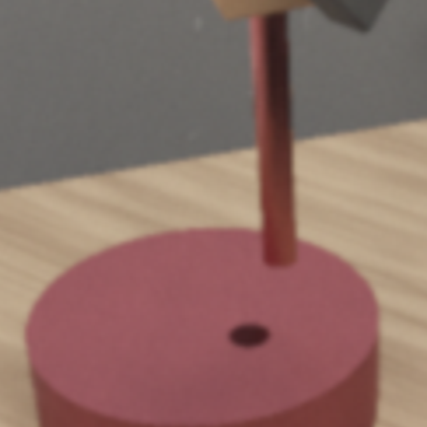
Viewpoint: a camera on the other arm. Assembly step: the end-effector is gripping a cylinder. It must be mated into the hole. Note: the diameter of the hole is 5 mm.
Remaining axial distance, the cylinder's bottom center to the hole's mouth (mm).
8 mm

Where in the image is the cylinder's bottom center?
(280, 258)

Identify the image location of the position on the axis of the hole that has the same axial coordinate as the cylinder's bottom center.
(246, 278)

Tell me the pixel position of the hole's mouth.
(249, 335)

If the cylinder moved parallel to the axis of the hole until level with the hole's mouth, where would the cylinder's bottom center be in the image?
(282, 315)

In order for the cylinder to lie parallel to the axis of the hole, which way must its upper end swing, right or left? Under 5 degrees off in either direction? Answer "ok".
ok

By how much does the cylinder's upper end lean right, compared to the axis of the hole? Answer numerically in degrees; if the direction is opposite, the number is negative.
-1

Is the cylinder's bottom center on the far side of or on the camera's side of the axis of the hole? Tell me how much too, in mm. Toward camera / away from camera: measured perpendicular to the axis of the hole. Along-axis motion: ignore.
far side, 4 mm

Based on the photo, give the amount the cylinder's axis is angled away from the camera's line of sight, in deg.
59 degrees

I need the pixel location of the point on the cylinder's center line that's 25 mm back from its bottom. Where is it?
(270, 47)

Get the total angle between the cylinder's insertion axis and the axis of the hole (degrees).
1 degree
